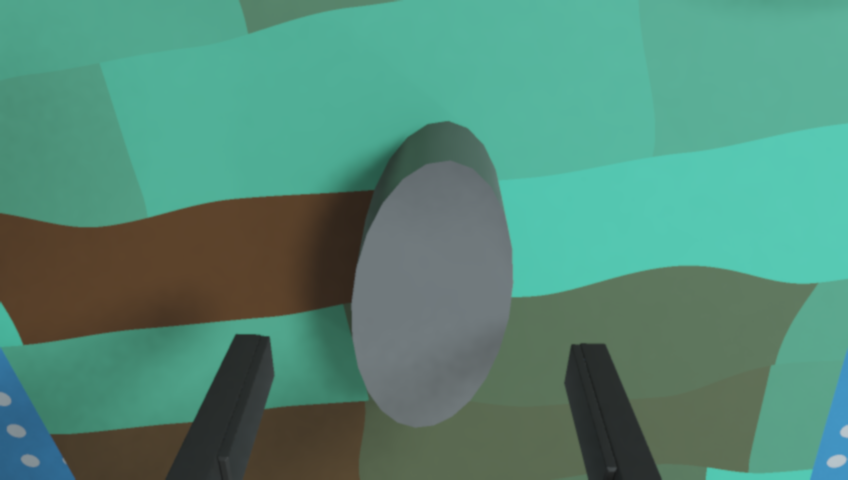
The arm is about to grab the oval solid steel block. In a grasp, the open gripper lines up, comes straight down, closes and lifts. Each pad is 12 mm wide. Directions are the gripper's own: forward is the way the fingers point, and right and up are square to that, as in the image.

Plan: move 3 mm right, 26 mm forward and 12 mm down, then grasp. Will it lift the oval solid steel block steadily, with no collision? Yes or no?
Yes

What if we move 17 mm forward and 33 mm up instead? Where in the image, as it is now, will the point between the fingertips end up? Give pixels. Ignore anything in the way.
(424, 195)

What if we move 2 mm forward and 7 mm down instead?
(419, 375)

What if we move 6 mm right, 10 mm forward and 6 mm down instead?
(443, 352)

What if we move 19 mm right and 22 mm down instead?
(498, 430)

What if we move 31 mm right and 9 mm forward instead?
(551, 337)
